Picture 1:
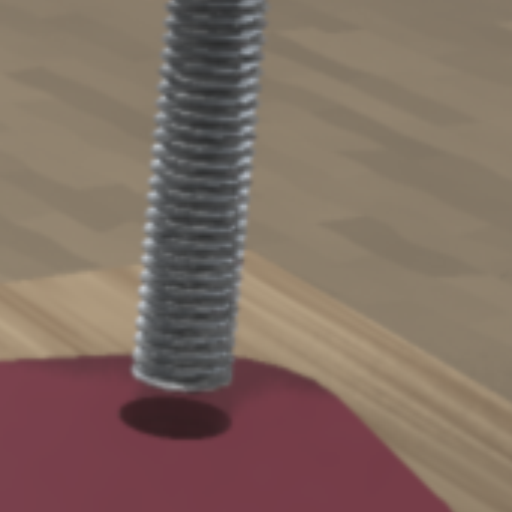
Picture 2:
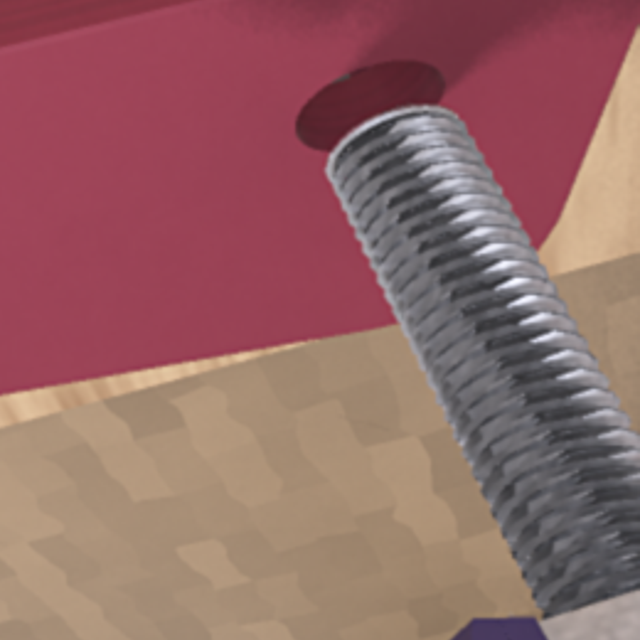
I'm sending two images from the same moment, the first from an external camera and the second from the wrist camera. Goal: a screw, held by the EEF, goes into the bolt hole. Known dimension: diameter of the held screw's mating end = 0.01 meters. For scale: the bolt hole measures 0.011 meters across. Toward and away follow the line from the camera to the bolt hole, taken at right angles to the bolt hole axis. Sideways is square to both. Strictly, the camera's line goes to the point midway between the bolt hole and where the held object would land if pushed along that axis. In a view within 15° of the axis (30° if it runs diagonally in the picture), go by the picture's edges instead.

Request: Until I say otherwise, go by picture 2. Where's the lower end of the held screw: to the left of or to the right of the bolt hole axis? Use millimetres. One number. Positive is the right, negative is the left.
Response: 0
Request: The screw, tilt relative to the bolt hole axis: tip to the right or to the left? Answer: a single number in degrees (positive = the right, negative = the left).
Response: -2
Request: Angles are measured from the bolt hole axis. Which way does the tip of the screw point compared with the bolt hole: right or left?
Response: Left
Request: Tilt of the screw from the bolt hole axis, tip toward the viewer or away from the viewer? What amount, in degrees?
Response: 1° away
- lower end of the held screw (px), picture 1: (181, 377)
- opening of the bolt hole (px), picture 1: (174, 417)
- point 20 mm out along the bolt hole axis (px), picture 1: (190, 226)
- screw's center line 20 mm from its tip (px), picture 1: (200, 182)
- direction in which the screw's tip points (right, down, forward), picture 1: [-0.04, 0.96, 0.27]
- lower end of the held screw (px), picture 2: (391, 144)
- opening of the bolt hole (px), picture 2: (368, 107)
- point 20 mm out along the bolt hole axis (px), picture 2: (458, 307)
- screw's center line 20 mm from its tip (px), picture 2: (496, 345)
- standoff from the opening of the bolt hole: 4 mm
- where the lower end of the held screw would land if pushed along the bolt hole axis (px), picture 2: (373, 105)
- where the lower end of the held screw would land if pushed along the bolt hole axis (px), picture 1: (178, 417)
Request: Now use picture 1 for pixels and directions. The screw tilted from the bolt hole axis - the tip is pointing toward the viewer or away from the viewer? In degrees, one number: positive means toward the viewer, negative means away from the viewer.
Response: 2
